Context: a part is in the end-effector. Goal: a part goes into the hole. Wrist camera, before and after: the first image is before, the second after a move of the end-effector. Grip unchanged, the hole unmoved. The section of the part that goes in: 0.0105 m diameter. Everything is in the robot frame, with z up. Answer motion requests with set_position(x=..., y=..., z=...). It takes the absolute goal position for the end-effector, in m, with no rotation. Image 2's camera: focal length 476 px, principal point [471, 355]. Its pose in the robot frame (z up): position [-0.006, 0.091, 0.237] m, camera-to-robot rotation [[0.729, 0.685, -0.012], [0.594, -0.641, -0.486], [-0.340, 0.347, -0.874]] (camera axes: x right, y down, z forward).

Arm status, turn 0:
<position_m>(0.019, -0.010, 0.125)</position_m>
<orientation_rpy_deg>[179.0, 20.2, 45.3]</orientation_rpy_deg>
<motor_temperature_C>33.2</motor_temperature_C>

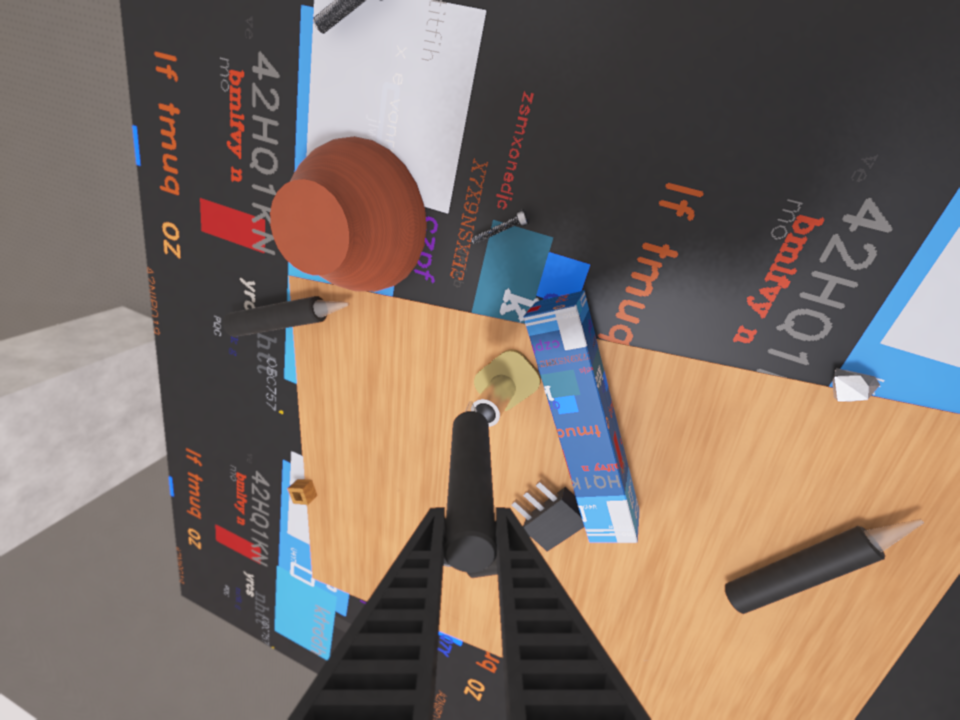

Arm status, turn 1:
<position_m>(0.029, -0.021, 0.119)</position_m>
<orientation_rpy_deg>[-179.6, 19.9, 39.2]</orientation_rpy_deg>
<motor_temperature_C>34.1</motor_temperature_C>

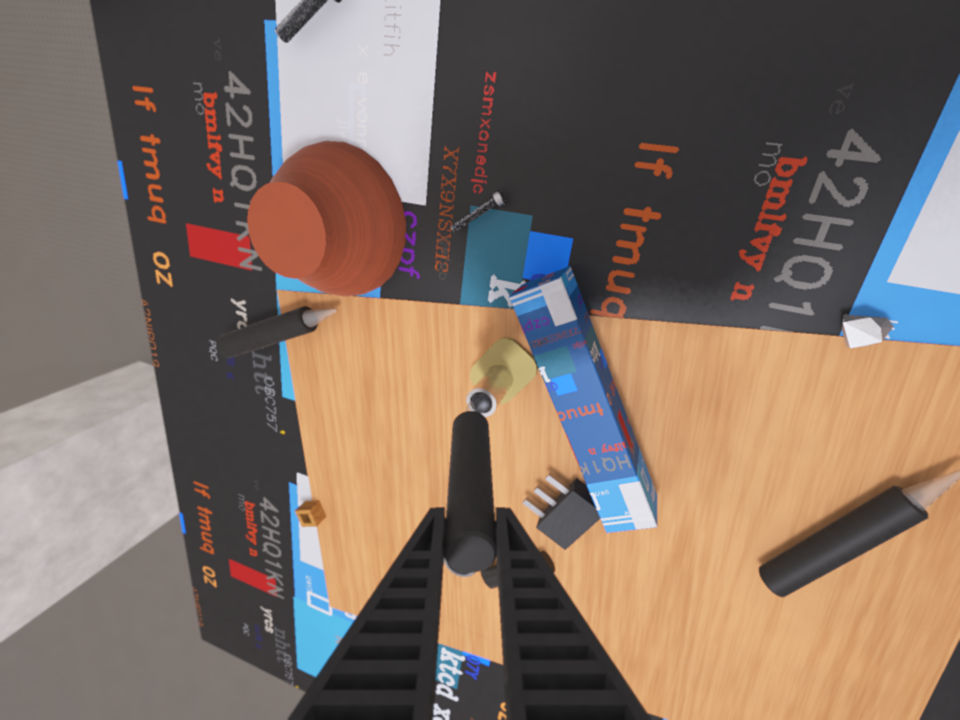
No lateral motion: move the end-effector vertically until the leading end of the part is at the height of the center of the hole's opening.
set_position(x=0.029, y=-0.021, z=0.116)
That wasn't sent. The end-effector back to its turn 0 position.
set_position(x=0.019, y=-0.010, z=0.125)
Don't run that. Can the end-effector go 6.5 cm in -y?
set_position(x=0.029, y=-0.086, z=0.119)
